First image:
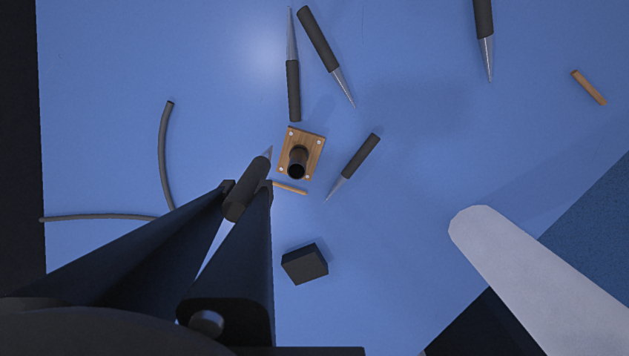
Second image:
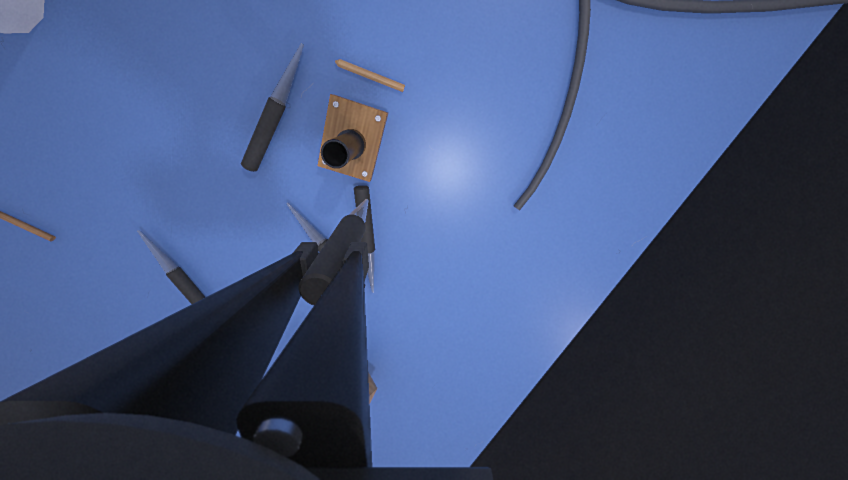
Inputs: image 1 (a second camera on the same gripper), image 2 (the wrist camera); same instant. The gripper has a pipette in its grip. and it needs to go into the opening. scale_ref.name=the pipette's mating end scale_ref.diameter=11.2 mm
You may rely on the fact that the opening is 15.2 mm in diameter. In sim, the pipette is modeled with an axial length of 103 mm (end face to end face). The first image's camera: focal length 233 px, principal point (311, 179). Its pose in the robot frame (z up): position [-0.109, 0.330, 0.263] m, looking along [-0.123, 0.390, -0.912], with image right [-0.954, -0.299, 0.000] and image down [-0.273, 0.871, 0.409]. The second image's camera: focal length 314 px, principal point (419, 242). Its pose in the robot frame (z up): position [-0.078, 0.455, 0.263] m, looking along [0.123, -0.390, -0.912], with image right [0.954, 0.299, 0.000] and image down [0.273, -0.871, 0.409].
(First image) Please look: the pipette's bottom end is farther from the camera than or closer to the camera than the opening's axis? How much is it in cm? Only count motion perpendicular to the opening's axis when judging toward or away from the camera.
closer, 1.9 cm
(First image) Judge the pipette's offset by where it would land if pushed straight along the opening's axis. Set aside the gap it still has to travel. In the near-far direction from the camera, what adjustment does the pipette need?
Move it farther from the camera.
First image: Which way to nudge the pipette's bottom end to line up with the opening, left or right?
right
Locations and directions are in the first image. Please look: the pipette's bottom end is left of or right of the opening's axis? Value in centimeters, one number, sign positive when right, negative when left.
-2.7
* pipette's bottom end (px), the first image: (271, 146)
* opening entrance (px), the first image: (296, 171)
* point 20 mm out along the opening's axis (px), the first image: (295, 180)
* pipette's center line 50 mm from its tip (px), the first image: (259, 168)
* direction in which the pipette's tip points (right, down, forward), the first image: [0.00, -0.41, 0.91]
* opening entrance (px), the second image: (334, 154)
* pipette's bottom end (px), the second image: (366, 200)
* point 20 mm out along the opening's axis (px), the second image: (326, 159)
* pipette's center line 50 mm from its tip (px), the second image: (350, 230)
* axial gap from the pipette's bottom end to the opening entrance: 1.0 cm
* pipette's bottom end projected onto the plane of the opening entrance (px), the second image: (369, 196)
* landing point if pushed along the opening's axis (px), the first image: (273, 143)
